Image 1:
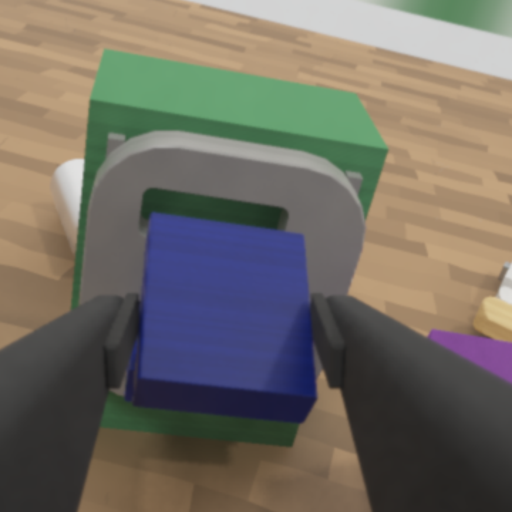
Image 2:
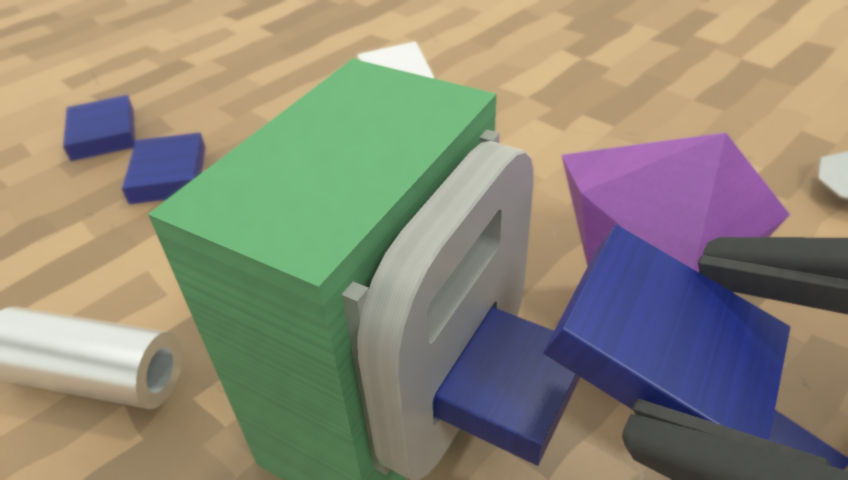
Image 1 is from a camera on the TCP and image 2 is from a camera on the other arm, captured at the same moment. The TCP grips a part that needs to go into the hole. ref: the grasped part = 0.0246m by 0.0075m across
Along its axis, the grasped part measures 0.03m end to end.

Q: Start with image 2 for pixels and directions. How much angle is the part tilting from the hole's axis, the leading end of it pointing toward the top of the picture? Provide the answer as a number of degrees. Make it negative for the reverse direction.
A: 12
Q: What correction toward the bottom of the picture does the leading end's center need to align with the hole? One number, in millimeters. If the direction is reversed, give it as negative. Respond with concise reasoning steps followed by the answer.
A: Leading end at (581,285), hole at (467,273)
Gap along the axis ≈ 19.5 mm
Pushed straight in, it lands at (466,244)
Its miss has a component of 26.9 px toward the top of the picture
Scale that way ≈ 5.97 px/mm
Offset = 26.9 / 5.97 = 4.5 mm
=> 4.5
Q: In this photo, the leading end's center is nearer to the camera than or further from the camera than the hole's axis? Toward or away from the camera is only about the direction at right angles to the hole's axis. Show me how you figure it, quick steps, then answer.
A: Image 2: leading end at (581,285), hole at (467,273)
Image 1: leading end at (224,239), hole at (213,222)
Let g be the gap along the axis, d the offset away from image 2's camera, and s the offset downward in image 2
s ≈ -4.5 mm
In image 2 it looks 16.8 mm out along the axis: 0.95 g + 0.32 d + 0.01 s = 16.8
In image 1 it looks 2.9 mm out along the axis: 0.46 g + 0.79 d + 0.41 s = 2.9
Solving: g = 19.5 mm, d = -5.4 mm
=> nearer
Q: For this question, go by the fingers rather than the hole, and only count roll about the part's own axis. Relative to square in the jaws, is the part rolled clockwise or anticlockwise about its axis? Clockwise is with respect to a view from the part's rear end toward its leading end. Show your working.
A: Across its leading end, its midline runs from (551,342) to (606,236)
Square in the fingers, that would run from (545,349) to (612,228)
So it's rolled about 11° clockwise
=> clockwise
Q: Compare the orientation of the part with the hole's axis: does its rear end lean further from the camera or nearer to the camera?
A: further
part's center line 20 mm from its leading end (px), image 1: (224,341)
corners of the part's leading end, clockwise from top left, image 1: (150,211), (305,234), (292,264), (145,244)
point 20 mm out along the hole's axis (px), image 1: (218,278)
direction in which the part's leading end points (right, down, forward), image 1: [0.00, -0.80, 0.60]
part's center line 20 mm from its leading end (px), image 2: (699,357)
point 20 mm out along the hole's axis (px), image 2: (579,315)
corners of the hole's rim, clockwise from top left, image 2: (502,205), (499,246), (429,348), (426,307)
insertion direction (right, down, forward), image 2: [-0.87, -0.31, 0.39]
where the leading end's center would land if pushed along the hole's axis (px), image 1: (219,187)
